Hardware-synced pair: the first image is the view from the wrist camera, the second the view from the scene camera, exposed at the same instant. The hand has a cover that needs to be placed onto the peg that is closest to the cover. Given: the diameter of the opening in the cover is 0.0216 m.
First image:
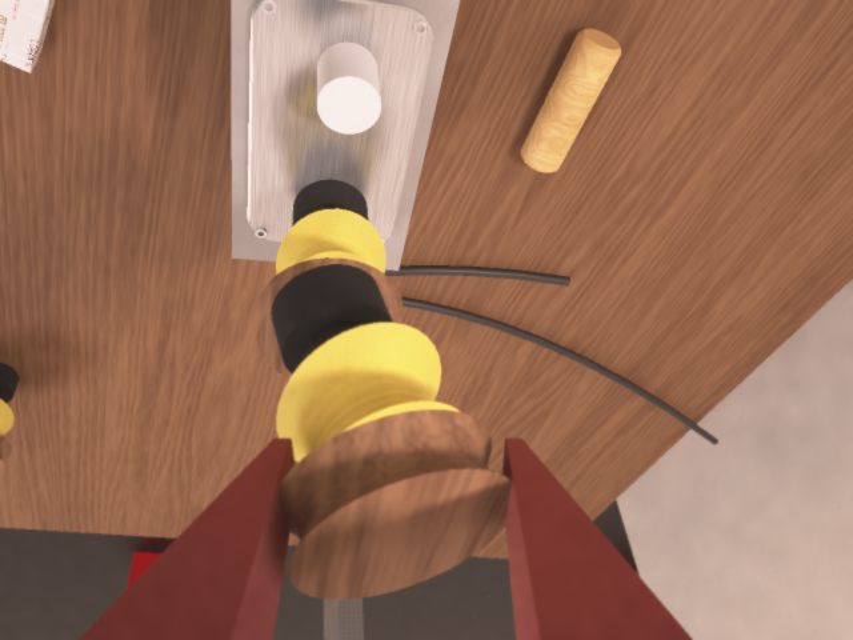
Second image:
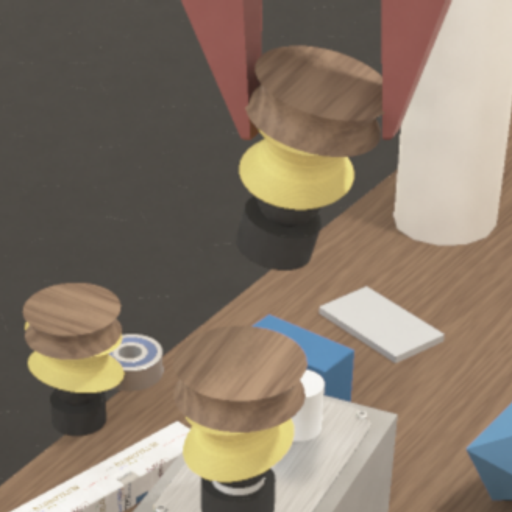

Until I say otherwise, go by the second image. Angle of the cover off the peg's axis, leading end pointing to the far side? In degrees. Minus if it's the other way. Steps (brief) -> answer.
If it were straight, the cover would be seen about 60° from end-on
It's seen about 58° from end-on
Its back end leans 60 - 58 = 2° to the near side, so its leading end points to the far side
Answer: 2
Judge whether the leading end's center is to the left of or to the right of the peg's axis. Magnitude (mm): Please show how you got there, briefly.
Leading end at [273, 248], peg at [299, 383]
Gap along the axis ≈ 70.3 mm
Pushed straight on, it lands at [268, 402]
Its miss has a component of 29.9 px left
Scale that way ≈ 2.49 px/mm
Offset = 29.9 / 2.49 = 12.0 mm
Answer: left, 12.0 mm
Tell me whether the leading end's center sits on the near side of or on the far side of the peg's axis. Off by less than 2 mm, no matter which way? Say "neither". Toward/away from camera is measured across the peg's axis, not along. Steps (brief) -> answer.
The second image: leading end at [273, 248], peg at [299, 383]
The first image: leading end at [326, 305], peg at [349, 106]
Let g be the gap along the axis, d the offset away from the second image's camera, and s the offset to the right in the second image
s ≈ -12.0 mm
In the second image it looks 49.9 mm out along the axis: 0.82 g + 0.57 d + 0.01 s = 49.9
In the first image it looks 49.8 mm out along the axis: 0.51 g - 0.84 d - 0.2 s = 49.8
Solving: g = 70.5 mm, d = -13.6 mm
Answer: near side
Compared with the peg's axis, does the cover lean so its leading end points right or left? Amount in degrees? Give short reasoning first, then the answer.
Leading end at [273, 248]
50 mm back along its center line: [309, 129]
If it were straight, that would be at [277, 122]
The difference has a component of 33.0 px right
At about 2.88 px/mm, that's 33.0 / 2.88 = 11.5 mm
Its back end leans asin(11.5 / 50) = 13° that way, so its leading end points left
Answer: left, 13°
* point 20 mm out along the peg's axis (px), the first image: [350, 142]
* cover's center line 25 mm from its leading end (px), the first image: [351, 377]
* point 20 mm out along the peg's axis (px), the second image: [301, 342]
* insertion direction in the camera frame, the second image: [0.05, 0.75, 0.66]
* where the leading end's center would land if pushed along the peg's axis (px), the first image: [325, 150]
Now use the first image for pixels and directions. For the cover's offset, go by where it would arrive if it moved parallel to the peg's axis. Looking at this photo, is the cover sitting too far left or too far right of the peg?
It's sitting too far left.
